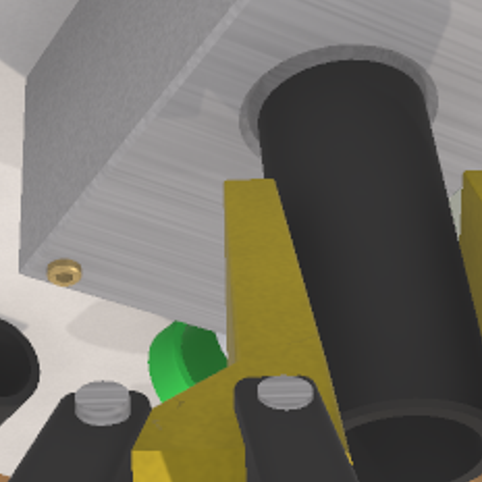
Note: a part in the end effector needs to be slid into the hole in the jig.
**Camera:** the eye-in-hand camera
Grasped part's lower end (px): (340,118)
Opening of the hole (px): (337,114)
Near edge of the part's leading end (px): (330,61)
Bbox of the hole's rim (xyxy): [248, 51, 428, 171]
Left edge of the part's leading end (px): (258,132)
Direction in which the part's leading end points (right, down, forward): [0.02, -0.75, 0.67]
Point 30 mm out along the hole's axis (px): (369,295)
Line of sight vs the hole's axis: 48 degrees
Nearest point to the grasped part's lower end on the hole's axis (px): (339,122)
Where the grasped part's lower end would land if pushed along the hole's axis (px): (339,110)
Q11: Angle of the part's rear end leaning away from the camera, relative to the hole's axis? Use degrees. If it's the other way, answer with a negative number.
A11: 0
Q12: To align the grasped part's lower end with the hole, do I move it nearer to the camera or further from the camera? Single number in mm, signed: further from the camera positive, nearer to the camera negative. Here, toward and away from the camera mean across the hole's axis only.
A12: 0.9
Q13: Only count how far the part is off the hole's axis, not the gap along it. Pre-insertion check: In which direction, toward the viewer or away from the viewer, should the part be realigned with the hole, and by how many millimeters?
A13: Away from the viewer, 0.9 mm
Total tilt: 0 degrees
